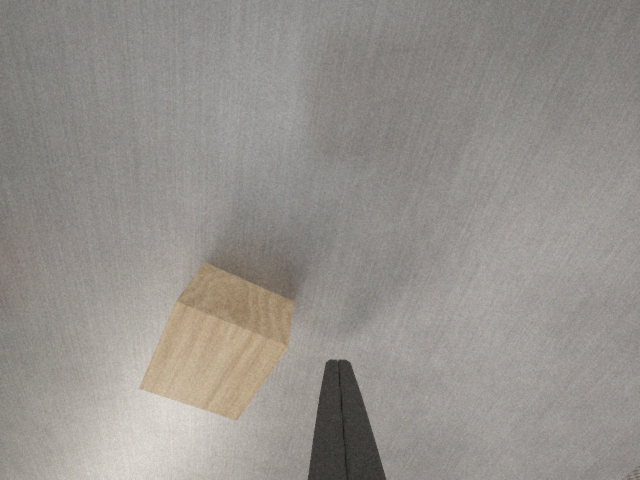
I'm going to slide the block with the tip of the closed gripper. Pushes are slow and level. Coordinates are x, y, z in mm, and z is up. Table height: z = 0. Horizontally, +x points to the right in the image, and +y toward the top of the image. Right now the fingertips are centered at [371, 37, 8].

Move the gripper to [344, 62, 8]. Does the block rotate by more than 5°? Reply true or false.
true
